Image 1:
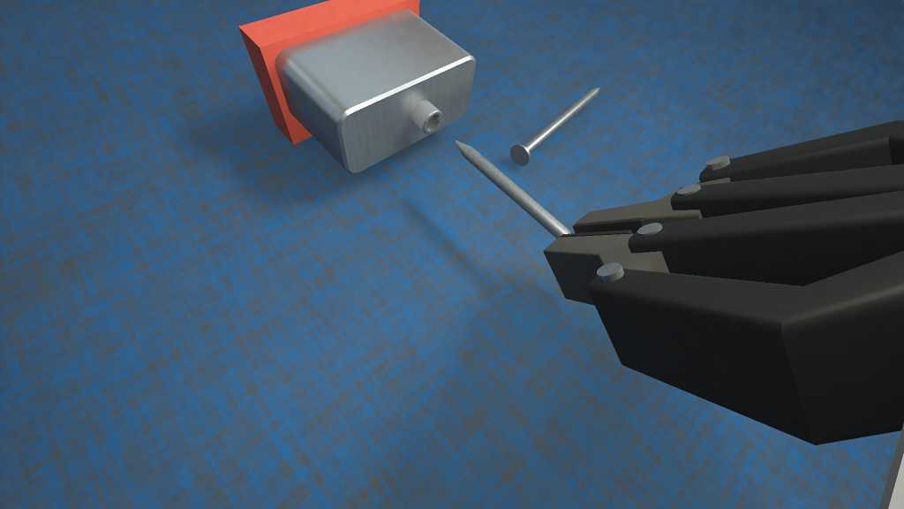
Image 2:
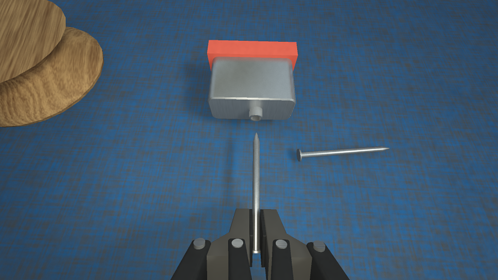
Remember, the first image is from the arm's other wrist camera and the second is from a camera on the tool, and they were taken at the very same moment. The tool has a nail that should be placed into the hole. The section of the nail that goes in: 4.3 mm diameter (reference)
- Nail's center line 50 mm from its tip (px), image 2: (255, 213)

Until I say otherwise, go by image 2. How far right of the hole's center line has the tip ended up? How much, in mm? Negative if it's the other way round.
0.3

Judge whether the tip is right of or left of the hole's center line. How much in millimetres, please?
Right, 0.3 mm
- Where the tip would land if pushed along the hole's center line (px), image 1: (434, 122)
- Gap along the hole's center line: 11.0 mm
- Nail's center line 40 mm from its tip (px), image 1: (543, 217)
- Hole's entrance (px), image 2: (255, 118)
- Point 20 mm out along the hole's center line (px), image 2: (255, 145)
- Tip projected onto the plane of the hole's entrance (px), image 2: (256, 118)
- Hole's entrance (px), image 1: (433, 123)
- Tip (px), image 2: (256, 132)
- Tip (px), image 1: (455, 141)
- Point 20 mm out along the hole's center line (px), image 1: (473, 157)
